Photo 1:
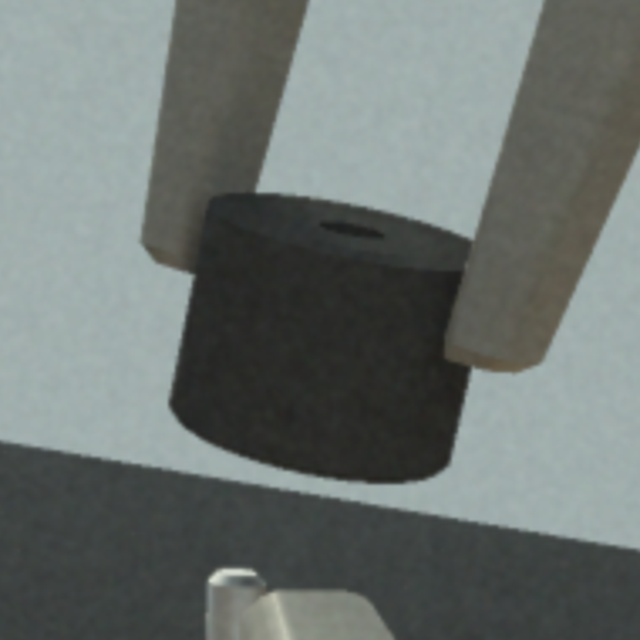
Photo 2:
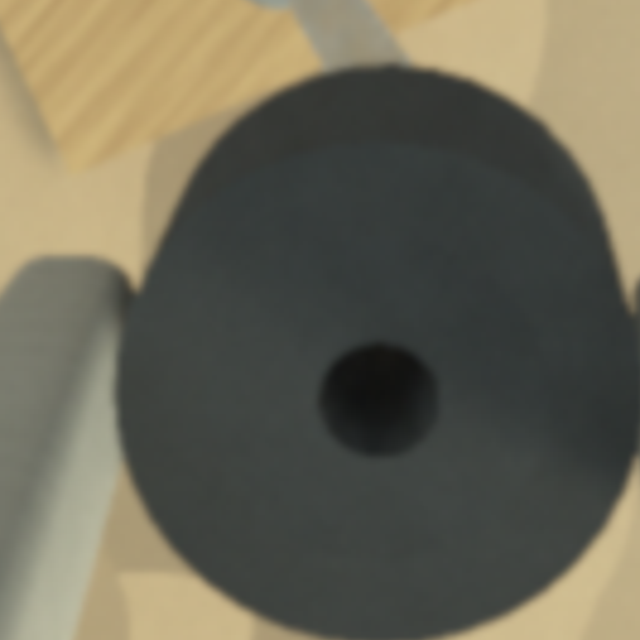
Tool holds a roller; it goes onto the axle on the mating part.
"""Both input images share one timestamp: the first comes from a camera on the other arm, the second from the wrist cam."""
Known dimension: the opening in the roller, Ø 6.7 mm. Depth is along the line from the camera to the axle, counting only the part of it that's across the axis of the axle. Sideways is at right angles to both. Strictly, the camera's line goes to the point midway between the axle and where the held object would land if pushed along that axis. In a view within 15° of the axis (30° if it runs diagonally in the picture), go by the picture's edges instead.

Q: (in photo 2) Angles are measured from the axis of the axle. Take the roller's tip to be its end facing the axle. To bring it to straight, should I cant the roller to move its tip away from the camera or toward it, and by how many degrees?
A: Tip toward the camera, 8°
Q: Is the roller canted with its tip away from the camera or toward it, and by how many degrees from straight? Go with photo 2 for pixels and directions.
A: Tip away from the camera, 8°
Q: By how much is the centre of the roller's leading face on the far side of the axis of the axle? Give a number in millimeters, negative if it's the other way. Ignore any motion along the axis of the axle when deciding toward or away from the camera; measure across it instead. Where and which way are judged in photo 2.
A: 4.7
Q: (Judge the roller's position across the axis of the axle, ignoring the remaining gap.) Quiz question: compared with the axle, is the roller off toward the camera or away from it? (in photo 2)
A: Away from it
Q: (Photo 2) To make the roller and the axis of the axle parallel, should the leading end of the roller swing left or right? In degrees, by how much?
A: left, 9 degrees
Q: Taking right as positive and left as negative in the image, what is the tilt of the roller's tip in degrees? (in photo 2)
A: 9°
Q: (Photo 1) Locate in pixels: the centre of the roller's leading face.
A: [307, 437]
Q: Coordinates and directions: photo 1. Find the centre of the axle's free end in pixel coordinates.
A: [237, 572]
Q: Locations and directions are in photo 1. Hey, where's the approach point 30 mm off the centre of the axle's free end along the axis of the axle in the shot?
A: [253, 276]
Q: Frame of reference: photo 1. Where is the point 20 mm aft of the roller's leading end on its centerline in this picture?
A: [348, 248]
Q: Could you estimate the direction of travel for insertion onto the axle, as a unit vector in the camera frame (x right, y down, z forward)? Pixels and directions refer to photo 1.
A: [-0.04, 0.99, 0.11]
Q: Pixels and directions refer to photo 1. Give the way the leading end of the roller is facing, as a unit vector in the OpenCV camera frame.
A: [-0.17, 0.95, 0.26]
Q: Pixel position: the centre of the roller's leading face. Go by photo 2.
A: [389, 282]
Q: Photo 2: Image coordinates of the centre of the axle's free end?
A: [400, 117]
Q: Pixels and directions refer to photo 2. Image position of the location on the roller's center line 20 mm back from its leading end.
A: [380, 388]
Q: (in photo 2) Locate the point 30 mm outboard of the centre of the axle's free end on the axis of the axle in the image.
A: [494, 260]
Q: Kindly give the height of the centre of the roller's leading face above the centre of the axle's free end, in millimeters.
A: 13.6 mm
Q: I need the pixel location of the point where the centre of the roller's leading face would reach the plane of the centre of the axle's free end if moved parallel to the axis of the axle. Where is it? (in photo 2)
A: [355, 215]
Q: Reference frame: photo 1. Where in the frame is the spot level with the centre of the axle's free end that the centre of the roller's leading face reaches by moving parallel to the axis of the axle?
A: [300, 568]
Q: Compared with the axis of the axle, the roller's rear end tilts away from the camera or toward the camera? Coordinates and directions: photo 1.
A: toward
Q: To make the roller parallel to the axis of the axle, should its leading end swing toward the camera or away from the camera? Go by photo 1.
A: toward
